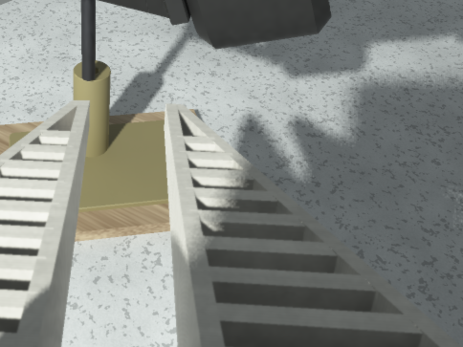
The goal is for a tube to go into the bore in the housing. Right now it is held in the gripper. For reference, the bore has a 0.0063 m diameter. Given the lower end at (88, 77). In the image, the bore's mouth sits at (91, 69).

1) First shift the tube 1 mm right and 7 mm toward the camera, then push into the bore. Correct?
Not yet. That move goes the wrong way. Shift the tube 1 mm right and 7 mm away from the camera. Then slide it straight in.
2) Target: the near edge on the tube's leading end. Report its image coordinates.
(88, 81)
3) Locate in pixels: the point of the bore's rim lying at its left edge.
(85, 69)
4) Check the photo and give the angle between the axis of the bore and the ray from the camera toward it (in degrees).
55 degrees
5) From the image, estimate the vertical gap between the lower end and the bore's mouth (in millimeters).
1 mm
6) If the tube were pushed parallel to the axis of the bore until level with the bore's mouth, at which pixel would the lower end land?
(88, 79)
